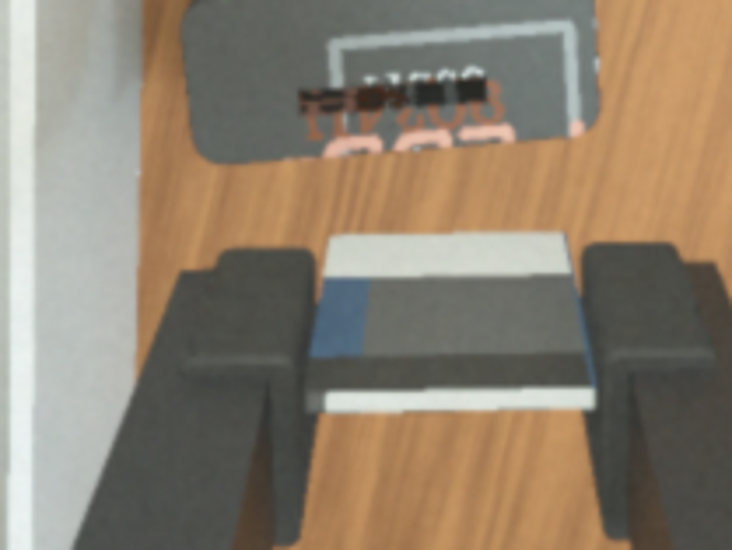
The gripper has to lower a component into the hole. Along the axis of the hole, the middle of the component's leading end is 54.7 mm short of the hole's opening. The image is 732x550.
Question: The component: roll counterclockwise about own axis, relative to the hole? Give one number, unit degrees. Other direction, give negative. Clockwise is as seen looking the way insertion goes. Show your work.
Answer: Across its leading end, its midline runs from (330, 244) to (565, 240)
Matched to the hole, that would run from (331, 250) to (565, 234)
So it's rolled about 3° clockwise
Final answer: -3

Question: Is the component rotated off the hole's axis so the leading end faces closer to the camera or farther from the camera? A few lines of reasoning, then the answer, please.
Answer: Leading end at (448, 242)
30 mm back along its center line: (450, 388)
If it were straight, that would be at (463, 375)
The difference has a component of 11.7 px farther from the camera
At about 11.16 px/mm, that's 11.7 / 11.16 = 1.0 mm
Its back end leans asin(1.0 / 30) = 2° that way, so its leading end points closer to the camera
Final answer: closer

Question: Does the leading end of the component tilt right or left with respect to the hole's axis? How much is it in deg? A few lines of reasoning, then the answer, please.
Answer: Leading end at (448, 242)
30 mm back along its center line: (450, 388)
If it were straight, that would be at (463, 375)
The difference has a component of 13.6 px left
At about 12.02 px/mm, that's 13.6 / 12.02 = 1.1 mm
Its back end leans asin(1.1 / 30) = 2° that way, so its leading end points right
Final answer: right, 2°

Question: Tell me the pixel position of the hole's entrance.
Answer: (393, 96)

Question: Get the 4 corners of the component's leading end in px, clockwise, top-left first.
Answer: (330, 234), (565, 231), (565, 250), (331, 254)

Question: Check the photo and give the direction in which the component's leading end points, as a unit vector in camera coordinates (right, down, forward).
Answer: [-0.03, -0.23, 0.97]

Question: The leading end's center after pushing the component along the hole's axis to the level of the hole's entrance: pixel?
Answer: (432, 95)

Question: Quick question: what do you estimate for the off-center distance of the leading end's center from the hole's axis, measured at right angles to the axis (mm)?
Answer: 5.3 mm
